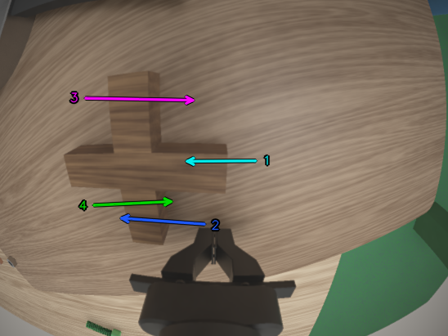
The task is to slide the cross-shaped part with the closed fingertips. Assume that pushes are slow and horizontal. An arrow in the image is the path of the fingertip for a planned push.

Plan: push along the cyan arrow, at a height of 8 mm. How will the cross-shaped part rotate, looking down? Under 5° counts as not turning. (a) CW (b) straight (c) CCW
b
